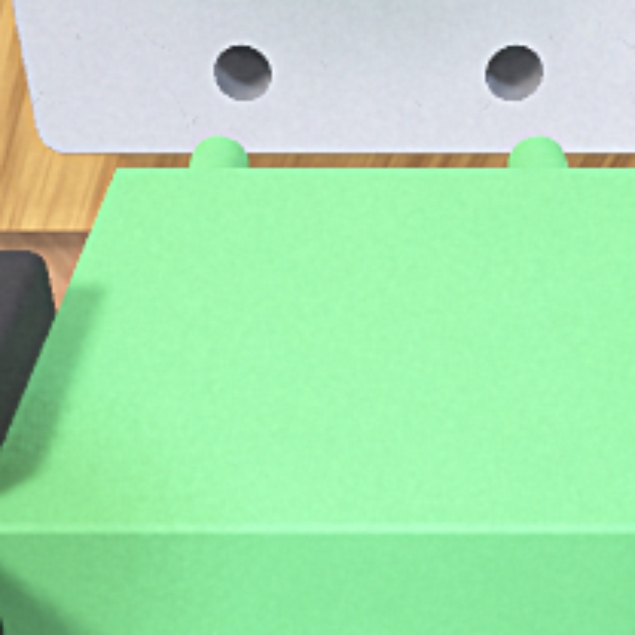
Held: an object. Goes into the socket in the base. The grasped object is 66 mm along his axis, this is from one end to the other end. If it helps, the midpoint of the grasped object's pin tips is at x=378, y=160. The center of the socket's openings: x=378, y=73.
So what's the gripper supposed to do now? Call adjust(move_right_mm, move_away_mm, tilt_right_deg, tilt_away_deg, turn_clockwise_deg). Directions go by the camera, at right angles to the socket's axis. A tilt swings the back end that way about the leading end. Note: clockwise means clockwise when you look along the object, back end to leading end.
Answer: adjust(0.0, 0.0, 0, 0, 0)
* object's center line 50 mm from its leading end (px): x=378, y=445
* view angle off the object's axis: 25°
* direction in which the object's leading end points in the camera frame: [0.00, -0.61, 0.80]
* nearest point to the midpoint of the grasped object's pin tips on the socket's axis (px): x=378, y=160
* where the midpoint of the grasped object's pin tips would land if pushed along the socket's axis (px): x=378, y=73
